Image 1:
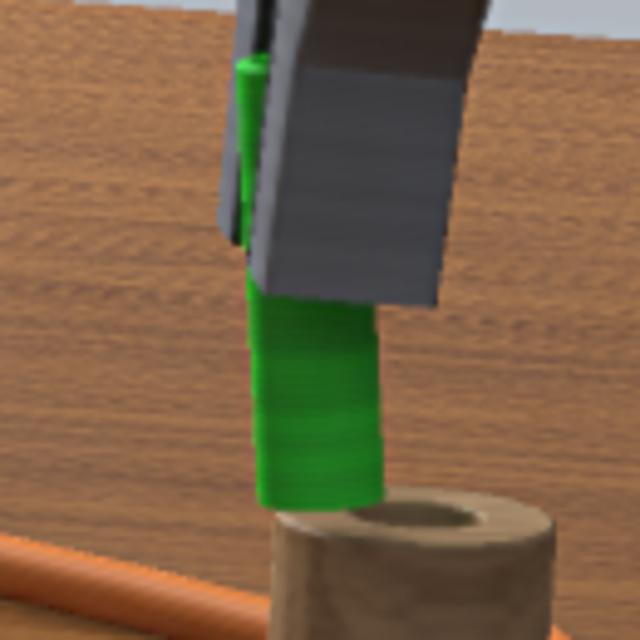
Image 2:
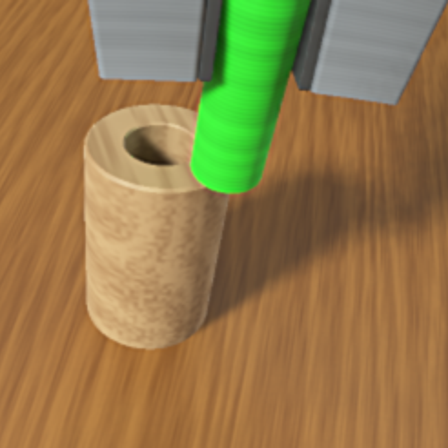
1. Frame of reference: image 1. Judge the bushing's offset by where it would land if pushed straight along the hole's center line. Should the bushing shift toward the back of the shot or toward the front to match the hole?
Toward the back
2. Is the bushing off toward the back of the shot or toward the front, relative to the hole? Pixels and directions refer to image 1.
Toward the front
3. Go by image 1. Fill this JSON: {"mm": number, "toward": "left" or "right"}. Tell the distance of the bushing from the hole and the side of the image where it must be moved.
{"mm": 6, "toward": "right"}
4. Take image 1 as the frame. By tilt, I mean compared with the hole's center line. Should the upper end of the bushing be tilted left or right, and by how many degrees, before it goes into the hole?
Right, 6 degrees
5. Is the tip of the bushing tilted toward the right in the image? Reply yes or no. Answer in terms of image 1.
yes
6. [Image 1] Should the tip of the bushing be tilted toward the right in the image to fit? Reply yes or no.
no
